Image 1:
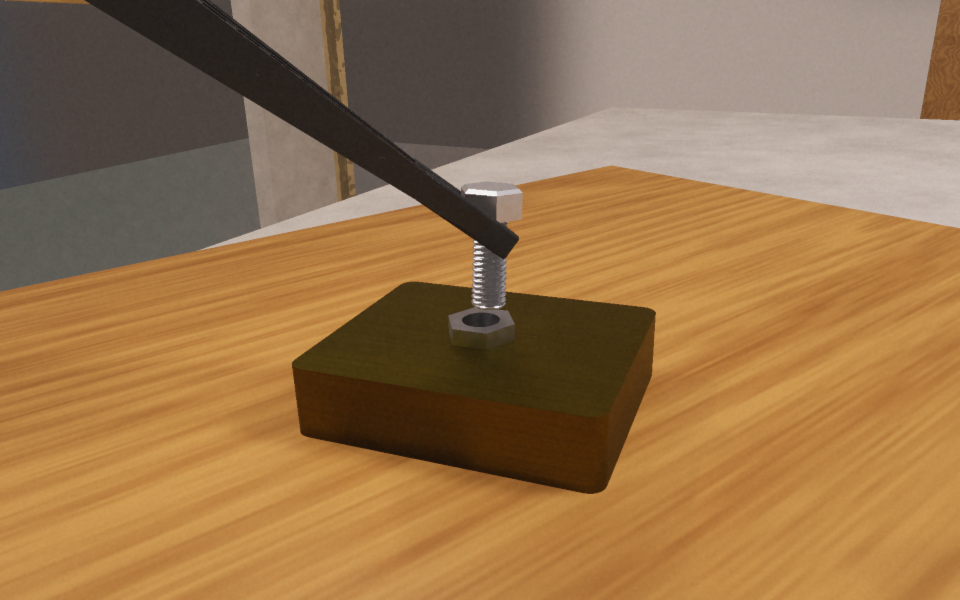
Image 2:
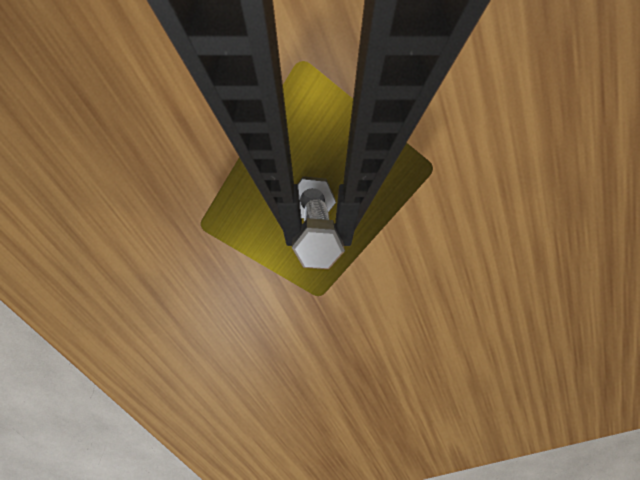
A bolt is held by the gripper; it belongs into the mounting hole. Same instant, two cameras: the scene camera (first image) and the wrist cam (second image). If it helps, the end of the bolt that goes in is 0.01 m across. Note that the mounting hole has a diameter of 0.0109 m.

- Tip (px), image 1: (488, 304)
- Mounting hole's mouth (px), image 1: (480, 319)
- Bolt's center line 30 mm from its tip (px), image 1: (491, 200)
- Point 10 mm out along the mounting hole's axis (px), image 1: (480, 286)
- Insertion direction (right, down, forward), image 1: [0.03, 0.93, 0.36]
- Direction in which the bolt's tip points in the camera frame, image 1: [-0.02, 0.95, 0.32]
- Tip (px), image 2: (316, 209)
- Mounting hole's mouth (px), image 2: (312, 200)
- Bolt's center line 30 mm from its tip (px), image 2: (318, 244)
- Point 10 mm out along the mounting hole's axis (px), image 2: (312, 208)
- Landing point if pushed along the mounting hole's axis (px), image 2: (316, 206)
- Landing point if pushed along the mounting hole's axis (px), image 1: (488, 316)
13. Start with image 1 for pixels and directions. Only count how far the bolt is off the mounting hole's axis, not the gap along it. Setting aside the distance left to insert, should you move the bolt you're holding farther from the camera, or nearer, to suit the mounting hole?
Nearer
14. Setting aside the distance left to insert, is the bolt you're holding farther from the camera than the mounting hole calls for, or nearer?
Farther
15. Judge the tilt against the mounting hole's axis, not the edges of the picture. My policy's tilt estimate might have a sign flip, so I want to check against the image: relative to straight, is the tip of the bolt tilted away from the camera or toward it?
The tip is tilted toward the camera.
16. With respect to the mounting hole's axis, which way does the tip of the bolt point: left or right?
Left
